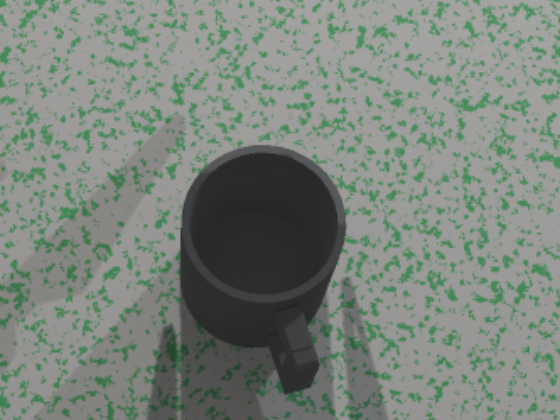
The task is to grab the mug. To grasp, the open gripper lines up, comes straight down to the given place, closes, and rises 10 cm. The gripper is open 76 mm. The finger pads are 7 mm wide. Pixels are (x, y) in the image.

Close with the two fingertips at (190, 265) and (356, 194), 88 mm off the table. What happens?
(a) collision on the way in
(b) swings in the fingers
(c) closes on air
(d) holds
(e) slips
c
